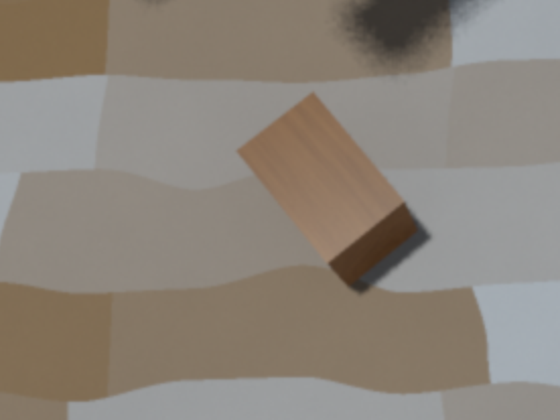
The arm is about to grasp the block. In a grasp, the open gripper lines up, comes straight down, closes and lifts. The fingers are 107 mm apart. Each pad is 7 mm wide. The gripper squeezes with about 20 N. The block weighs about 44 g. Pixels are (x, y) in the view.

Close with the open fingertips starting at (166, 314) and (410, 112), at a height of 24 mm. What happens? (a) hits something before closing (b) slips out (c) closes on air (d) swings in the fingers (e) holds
e
